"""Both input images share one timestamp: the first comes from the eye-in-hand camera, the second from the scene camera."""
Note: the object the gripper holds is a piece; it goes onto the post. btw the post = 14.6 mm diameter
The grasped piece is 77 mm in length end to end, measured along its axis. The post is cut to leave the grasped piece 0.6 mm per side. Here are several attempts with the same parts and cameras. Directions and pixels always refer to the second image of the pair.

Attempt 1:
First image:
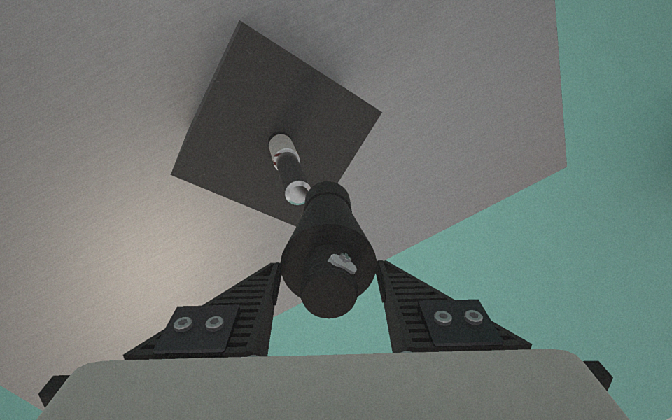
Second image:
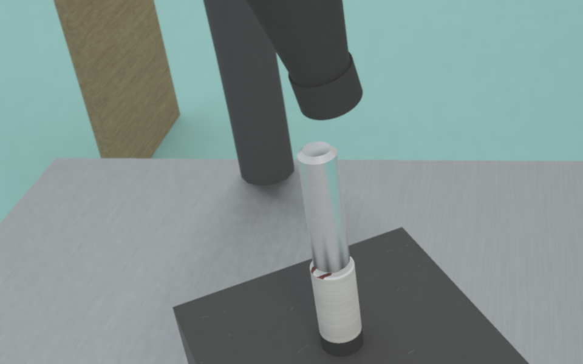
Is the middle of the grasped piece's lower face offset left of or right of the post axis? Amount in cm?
right, 0.76 cm
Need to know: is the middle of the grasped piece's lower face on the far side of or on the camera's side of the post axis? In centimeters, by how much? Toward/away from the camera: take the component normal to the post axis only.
far side, 1.03 cm

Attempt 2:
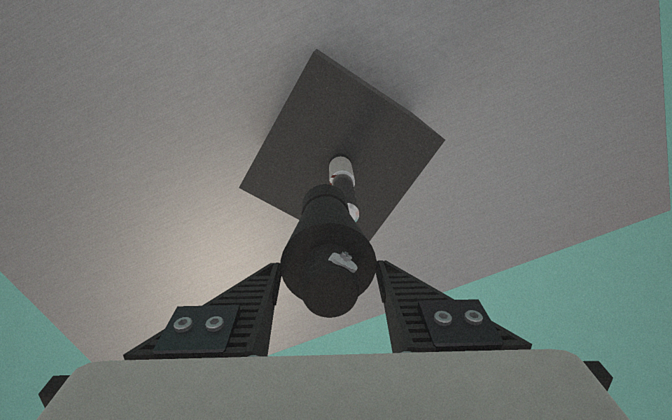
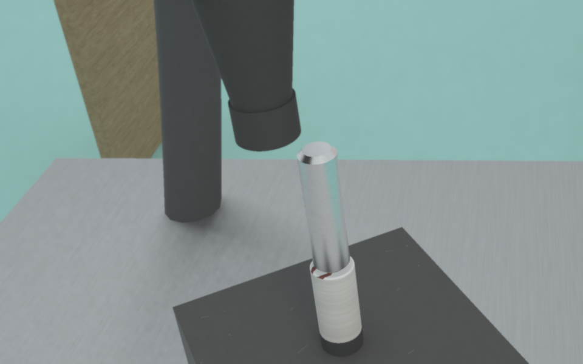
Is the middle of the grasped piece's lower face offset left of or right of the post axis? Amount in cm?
left, 1.61 cm
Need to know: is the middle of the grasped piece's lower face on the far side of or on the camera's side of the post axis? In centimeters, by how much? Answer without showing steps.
camera's side, 0.17 cm
